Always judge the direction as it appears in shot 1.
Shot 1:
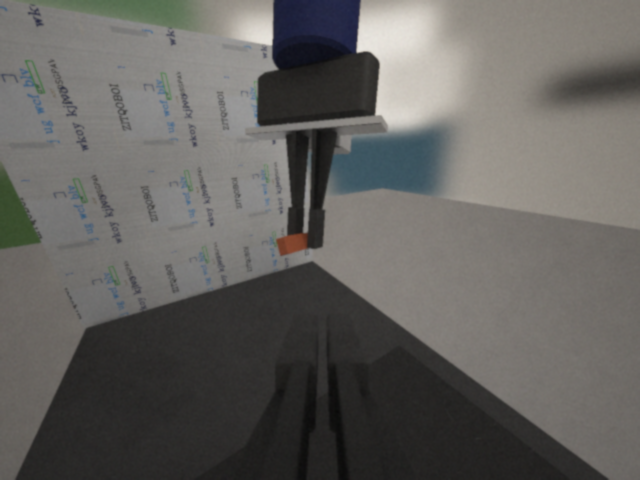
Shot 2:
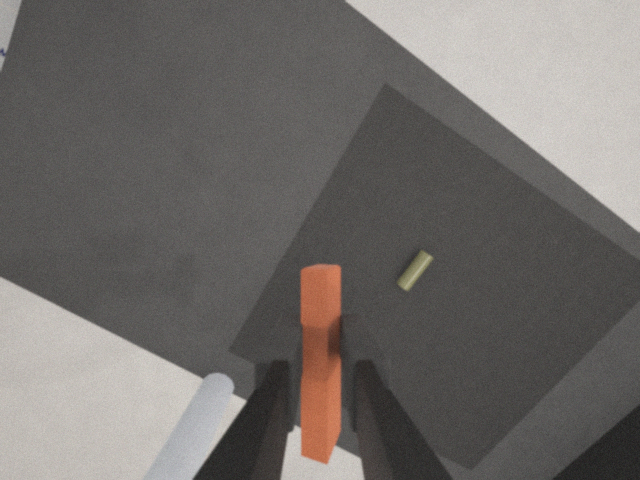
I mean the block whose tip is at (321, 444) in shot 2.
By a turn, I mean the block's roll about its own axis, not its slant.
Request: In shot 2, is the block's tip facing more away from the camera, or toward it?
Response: away

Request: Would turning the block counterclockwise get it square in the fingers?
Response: no
